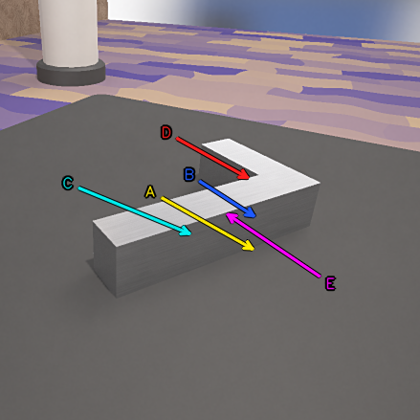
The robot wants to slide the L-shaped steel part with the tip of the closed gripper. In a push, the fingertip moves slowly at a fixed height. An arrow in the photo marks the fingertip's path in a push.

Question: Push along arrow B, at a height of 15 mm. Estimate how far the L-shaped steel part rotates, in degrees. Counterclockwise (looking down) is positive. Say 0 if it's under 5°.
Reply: -15

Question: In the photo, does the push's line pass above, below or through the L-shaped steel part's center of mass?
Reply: Above it

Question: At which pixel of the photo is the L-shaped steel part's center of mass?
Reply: [222, 207]

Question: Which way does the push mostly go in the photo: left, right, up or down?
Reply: right
